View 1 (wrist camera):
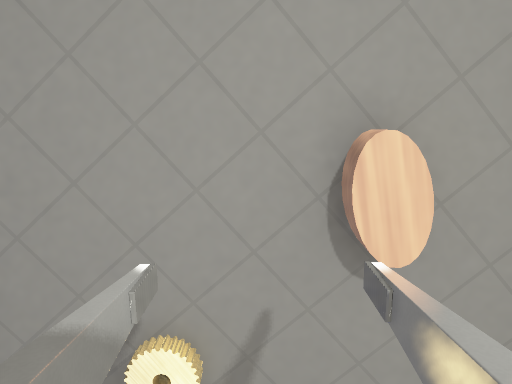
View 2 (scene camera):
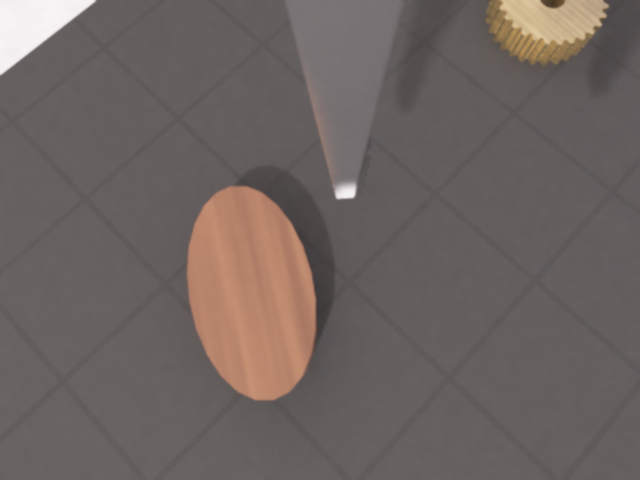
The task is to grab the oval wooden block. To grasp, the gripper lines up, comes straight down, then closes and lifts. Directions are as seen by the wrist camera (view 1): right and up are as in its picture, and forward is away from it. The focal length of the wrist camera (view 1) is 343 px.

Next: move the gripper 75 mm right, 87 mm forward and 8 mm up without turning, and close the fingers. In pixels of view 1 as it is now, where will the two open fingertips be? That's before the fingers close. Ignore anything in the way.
(317, 229) and (440, 228)

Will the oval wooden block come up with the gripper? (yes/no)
yes
